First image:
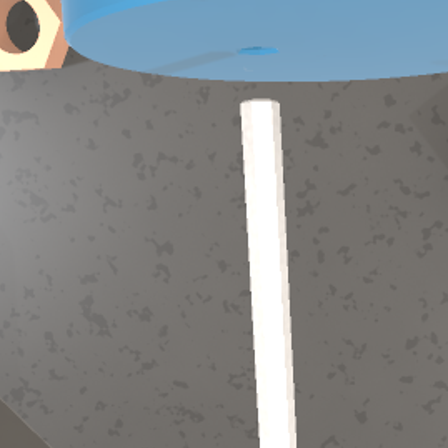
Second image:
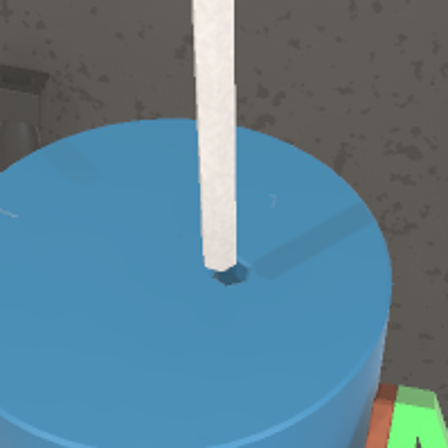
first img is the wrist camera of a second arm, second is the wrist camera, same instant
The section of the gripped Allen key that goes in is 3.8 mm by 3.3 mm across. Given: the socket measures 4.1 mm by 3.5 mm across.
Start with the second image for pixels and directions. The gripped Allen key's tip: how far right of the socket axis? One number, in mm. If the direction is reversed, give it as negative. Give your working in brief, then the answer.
Tip at [219, 260], socket at [230, 270]
Gap along the axis ≈ 5.4 mm
Pushed straight in, it lands at [220, 294]
Its miss has a component of 10.9 px left
Scale that way ≈ 9.13 px/mm
Offset = 10.9 / 9.13 = 1.2 mm
=> -1.2

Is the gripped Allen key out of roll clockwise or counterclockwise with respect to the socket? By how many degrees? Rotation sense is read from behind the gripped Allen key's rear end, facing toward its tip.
20° counterclockwise

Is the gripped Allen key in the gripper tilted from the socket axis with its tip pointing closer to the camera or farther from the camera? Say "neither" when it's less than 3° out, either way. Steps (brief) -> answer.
If it were straight, the gripped Allen key would be seen about 44° from end-on
It's seen about 44° from end-on
Its rear end leans 44 - 44 = 0°
=> neither

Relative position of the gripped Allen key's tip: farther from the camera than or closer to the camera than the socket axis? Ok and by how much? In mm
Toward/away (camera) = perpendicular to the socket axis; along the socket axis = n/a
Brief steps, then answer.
The second image: tip at [219, 260], socket at [230, 270]
The first image: tip at [259, 101], socket at [257, 51]
Let g be the gap along the axis, d the offset away from the second image's camera, and s the offset to the right in the second image
s ≈ -1.2 mm
In the second image it looks 1.0 mm out along the axis: 0.69 g + 0.73 d = 1.0
In the first image it looks 4.6 mm out along the axis: 0.99 g + 0.16 d + 0.05 s = 4.6
Solving: g = 5.3 mm, d = -3.6 mm
=> 3.6 mm closer
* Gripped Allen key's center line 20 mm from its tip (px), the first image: [270, 303]
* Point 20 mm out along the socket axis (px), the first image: [268, 248]
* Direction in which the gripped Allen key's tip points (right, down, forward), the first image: [-0.04, -0.99, -0.16]
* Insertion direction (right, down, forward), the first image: [-0.04, -0.99, -0.16]
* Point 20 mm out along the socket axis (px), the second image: [228, 126]
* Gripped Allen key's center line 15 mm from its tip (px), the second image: [216, 148]
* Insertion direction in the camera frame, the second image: [-0.01, 0.60, 0.80]
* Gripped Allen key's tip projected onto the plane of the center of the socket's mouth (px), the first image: [256, 44]

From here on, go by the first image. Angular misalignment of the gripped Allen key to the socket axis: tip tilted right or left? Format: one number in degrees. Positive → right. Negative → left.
0

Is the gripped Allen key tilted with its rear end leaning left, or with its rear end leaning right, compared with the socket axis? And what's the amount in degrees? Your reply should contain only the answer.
0°
